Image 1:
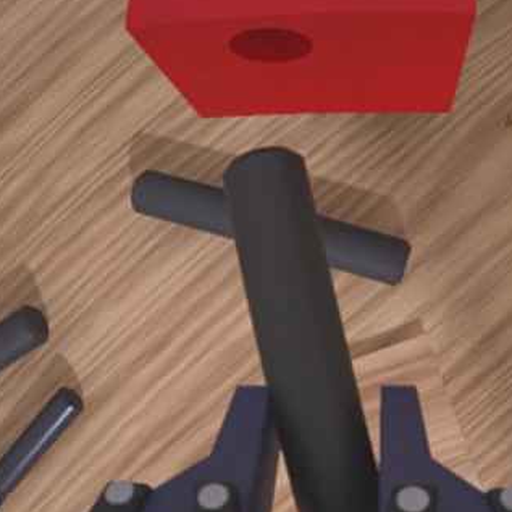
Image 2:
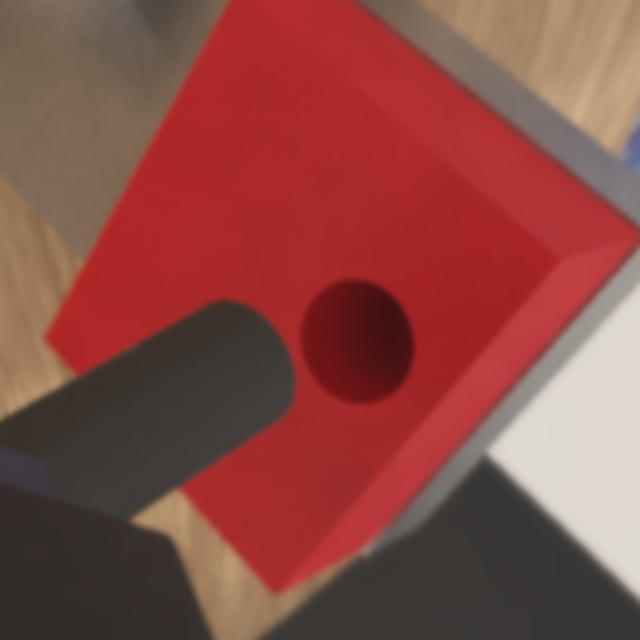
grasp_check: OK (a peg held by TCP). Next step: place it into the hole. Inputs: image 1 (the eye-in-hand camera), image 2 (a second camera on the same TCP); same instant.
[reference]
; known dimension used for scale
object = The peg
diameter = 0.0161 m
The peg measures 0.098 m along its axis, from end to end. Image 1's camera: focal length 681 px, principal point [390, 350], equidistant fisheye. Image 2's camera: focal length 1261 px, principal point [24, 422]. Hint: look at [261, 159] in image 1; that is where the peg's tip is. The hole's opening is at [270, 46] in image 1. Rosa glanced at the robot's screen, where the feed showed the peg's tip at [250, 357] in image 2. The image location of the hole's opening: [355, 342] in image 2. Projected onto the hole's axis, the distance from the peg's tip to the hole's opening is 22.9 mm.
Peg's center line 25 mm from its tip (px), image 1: [288, 284]
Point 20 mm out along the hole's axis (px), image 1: [266, 141]
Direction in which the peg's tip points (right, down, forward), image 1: [-0.24, -0.97, 0.05]
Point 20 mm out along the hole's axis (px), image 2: [269, 370]
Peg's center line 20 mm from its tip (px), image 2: [135, 427]
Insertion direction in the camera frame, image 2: [0.70, -0.21, 0.69]
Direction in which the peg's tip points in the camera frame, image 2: [0.73, -0.41, 0.55]
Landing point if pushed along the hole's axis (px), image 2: [351, 326]
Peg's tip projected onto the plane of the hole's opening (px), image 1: [266, 50]
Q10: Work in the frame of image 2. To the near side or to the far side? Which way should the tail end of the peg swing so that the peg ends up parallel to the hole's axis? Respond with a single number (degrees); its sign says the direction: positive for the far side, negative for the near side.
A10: -10
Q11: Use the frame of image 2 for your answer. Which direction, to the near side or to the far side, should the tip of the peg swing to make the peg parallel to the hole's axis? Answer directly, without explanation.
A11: Far side
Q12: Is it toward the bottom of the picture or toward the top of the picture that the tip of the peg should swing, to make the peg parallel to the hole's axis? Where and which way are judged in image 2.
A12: Down
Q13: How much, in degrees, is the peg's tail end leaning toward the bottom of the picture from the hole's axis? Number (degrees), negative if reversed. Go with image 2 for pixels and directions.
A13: 10
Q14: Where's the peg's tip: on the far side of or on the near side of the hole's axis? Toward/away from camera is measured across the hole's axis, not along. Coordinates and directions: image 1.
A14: Far side
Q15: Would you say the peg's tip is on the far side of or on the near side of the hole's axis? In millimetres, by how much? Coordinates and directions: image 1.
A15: 2.0 mm to the far side
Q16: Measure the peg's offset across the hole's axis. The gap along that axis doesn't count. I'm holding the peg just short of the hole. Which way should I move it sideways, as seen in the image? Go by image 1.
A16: Right.
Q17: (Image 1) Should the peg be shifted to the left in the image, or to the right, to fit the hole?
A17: It should be shifted to the right.
